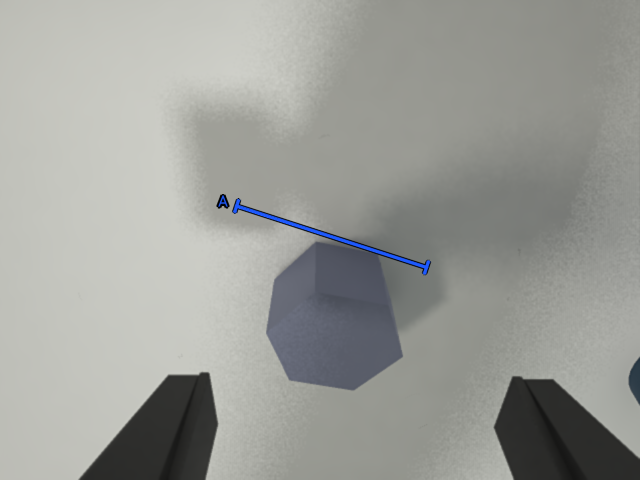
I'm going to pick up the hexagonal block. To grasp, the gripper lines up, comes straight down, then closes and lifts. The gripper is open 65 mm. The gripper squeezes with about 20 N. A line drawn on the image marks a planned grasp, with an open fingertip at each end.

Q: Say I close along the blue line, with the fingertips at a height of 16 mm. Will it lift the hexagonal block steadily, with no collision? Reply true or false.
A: false
